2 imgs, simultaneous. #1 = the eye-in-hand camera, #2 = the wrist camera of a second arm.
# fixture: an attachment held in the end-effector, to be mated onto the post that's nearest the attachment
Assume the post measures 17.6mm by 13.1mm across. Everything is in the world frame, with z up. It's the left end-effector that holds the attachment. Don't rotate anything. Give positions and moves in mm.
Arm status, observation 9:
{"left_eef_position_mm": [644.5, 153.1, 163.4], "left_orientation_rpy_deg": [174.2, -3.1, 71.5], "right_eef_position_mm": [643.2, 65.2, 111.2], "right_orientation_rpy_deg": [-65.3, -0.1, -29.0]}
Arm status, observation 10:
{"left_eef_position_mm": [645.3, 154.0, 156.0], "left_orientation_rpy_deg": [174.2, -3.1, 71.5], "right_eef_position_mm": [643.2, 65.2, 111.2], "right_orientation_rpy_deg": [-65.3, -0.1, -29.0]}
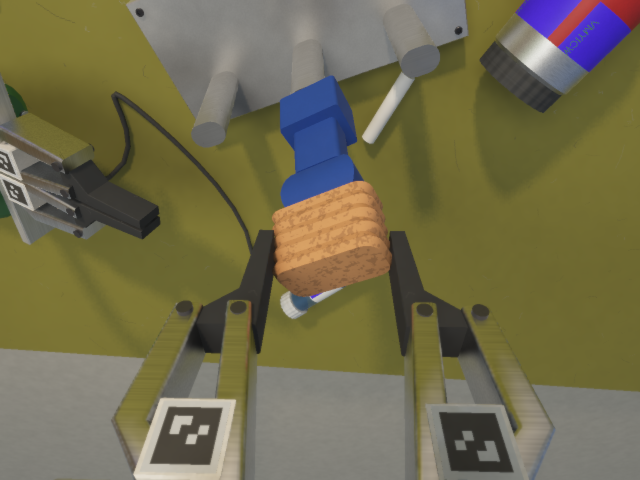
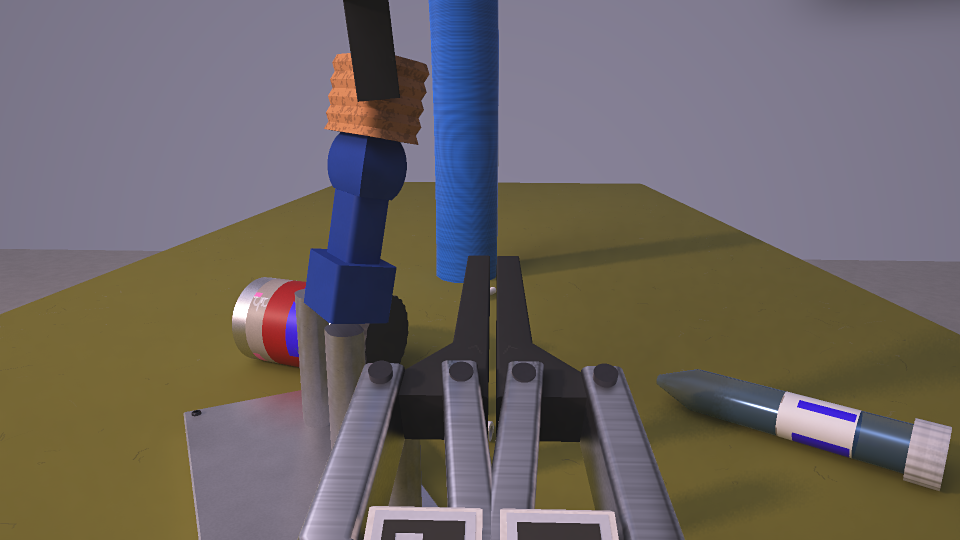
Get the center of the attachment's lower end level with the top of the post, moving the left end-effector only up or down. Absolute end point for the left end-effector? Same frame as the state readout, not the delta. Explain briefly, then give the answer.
Now at [645.3, 154.0, 156.0]
Move by [0.0, 0.0, -5.2]
x: 645.3 + 0.0 = 645.3
y: 154.0 + 0.0 = 154.0
z: 156.0 - 5.2 = 150.8
So: [645.3, 154.0, 150.8]
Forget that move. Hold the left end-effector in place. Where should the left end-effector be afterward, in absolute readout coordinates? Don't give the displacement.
[645.3, 154.0, 156.0]
